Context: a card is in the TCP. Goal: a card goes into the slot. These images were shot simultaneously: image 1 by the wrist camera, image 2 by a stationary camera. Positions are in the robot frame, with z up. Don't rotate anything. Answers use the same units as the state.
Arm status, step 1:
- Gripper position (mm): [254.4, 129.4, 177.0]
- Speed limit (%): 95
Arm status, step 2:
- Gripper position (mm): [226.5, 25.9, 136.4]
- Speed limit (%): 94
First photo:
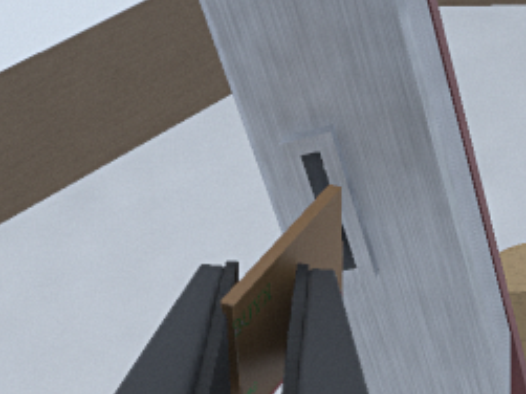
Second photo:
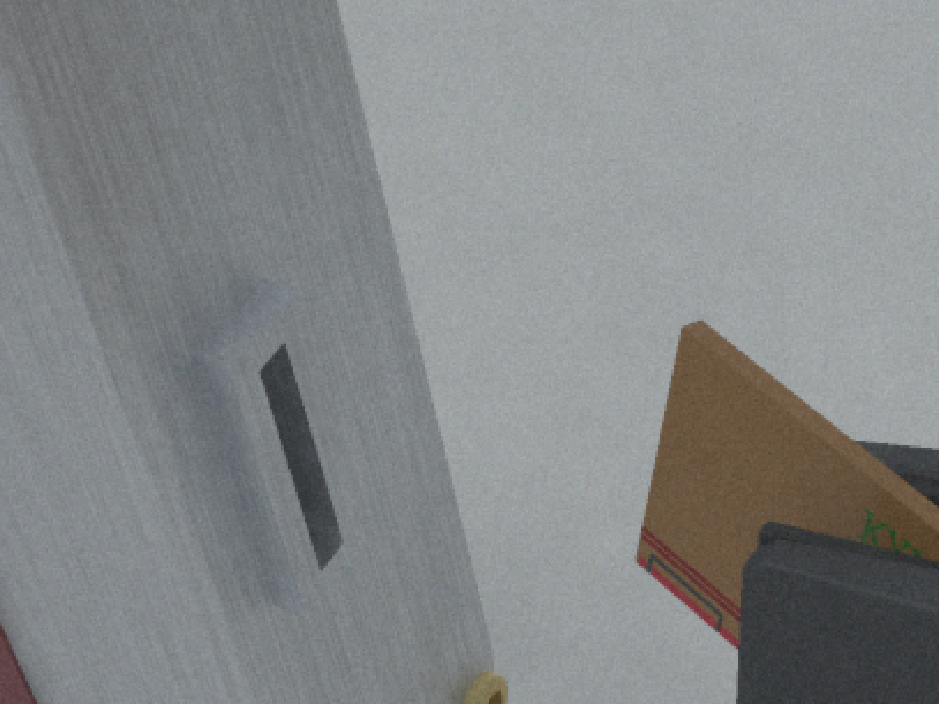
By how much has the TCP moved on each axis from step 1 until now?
[-27.9, -103.5, -40.6]
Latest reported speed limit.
94%
